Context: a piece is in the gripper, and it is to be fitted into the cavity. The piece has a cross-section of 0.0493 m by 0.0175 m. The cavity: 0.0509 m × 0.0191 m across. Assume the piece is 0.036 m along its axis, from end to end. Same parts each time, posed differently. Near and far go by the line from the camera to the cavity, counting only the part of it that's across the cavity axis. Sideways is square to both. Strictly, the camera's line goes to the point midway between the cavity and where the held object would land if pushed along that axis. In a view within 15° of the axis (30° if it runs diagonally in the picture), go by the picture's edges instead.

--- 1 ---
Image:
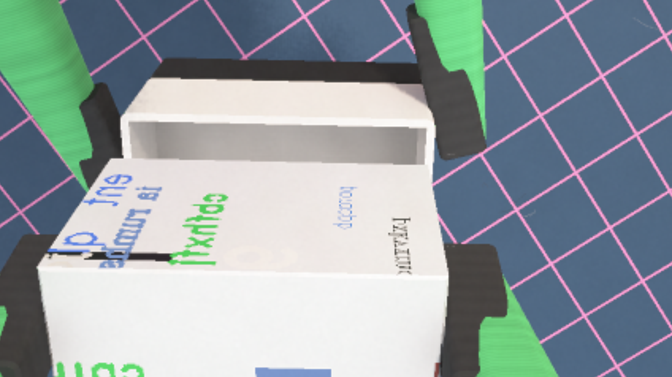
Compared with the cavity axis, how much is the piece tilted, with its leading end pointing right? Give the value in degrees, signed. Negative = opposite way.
0
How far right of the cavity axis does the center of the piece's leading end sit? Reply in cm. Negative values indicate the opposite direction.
0.0
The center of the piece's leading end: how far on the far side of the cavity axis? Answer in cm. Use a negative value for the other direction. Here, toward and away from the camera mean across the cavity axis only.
0.0
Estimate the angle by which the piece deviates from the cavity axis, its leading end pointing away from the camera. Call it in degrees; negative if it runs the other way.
0
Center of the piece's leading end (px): (270, 211)
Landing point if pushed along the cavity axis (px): (278, 175)
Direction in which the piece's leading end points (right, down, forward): [0.01, -0.43, 0.91]
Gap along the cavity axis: 1.5 cm

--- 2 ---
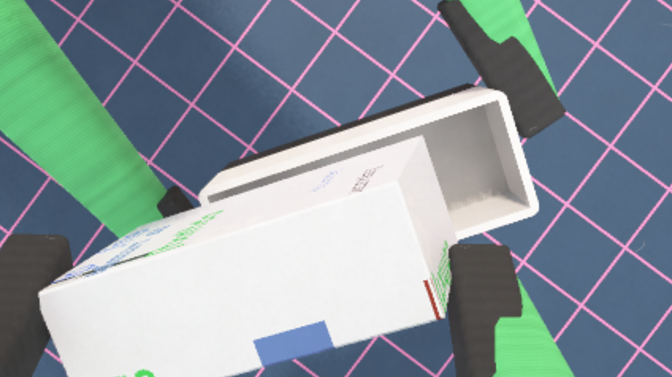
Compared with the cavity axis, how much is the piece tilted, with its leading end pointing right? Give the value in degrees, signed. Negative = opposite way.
10
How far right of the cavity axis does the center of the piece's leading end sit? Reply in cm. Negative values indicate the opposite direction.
-1.2
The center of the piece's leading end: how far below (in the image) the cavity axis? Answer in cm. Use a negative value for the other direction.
0.4
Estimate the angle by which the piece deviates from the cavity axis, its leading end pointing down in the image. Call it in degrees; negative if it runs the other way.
-3
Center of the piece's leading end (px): (294, 232)
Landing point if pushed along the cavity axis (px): (296, 224)
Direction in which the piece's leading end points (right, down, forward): [0.16, -0.23, 0.96]
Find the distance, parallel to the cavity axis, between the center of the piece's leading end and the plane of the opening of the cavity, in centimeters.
Hard to tell when looking along the axis: about 0 to 1.3 cm. A side view would settle it.

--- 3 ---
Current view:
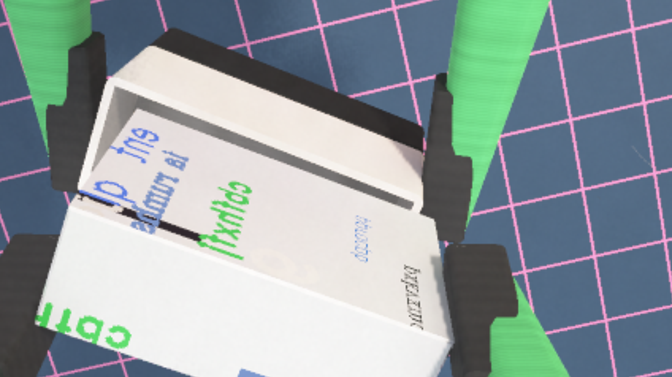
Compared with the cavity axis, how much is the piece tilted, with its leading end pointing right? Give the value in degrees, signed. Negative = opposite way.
-4
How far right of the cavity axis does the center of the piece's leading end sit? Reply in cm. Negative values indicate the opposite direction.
0.4
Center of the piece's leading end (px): (270, 211)
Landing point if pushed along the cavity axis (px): (274, 202)
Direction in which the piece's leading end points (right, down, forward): [0.01, -0.43, 0.91]
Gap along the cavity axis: 0.4 cm

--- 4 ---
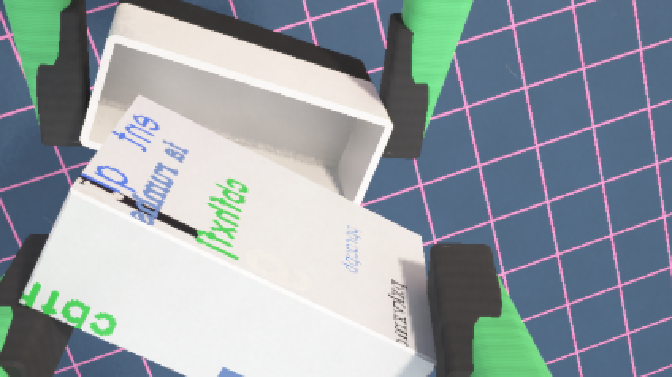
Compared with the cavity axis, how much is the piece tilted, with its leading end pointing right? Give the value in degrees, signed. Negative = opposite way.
9
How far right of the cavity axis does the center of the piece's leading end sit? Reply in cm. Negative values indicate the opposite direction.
0.2
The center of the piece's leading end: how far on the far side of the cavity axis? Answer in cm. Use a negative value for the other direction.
0.3
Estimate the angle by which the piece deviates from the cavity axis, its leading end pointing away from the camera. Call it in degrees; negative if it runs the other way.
4
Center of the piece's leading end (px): (260, 211)
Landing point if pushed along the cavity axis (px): (252, 145)
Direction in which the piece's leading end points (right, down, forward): [0.01, -0.43, 0.91]
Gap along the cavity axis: 2.6 cm

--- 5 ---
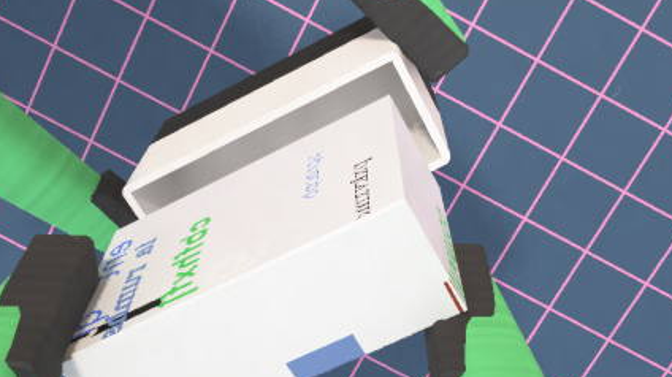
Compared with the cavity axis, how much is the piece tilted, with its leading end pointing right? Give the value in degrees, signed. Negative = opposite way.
-2
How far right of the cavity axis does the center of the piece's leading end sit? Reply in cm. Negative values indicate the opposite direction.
0.0
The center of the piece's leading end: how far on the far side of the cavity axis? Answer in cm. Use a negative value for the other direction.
0.1
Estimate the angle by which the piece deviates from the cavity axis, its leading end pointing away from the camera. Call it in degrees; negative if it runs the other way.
-2
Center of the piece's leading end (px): (276, 208)
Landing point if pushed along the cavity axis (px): (282, 178)
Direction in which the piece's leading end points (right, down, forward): [-0.01, -0.45, 0.89]
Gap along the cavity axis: 1.2 cm

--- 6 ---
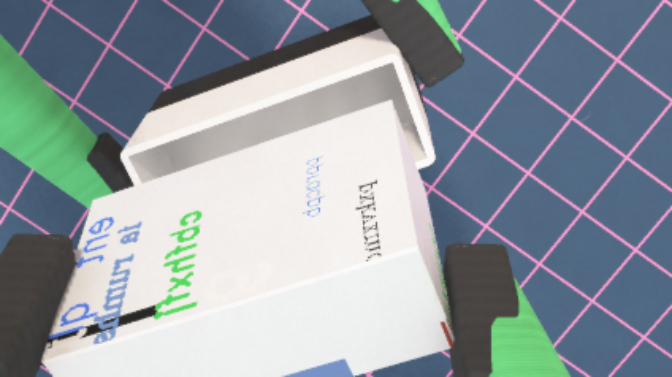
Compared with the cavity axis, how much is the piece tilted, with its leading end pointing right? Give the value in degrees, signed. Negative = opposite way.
-6
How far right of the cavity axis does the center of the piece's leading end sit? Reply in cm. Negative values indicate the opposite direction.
-0.1
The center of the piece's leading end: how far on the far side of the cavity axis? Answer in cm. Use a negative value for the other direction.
-0.2
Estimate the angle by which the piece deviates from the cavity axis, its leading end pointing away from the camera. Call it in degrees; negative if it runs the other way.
-10
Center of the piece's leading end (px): (260, 193)
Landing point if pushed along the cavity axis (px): (272, 145)
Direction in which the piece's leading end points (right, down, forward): [-0.05, -0.59, 0.81]
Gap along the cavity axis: 2.1 cm

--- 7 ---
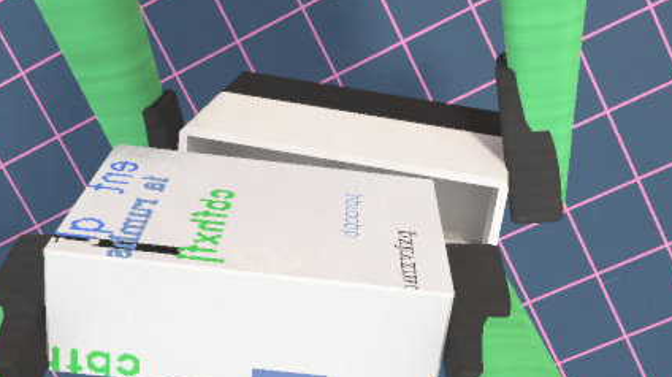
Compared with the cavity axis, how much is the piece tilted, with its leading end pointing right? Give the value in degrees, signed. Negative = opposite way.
-9
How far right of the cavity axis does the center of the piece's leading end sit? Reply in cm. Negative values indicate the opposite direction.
-0.9
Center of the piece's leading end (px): (271, 211)
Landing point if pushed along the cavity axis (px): (278, 199)
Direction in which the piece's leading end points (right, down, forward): [0.01, -0.43, 0.91]
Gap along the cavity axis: 0.5 cm

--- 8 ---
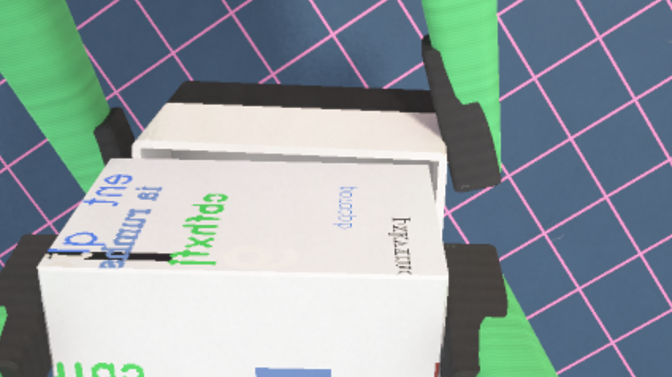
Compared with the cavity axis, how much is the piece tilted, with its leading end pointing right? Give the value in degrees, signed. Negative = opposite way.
-3
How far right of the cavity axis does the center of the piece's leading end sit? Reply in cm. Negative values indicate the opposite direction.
-0.3
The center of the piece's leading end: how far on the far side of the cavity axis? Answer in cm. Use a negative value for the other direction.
-0.4
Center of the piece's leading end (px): (270, 211)
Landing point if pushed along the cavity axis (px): (280, 182)
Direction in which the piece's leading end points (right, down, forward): [0.01, -0.43, 0.91]
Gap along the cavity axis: 1.2 cm
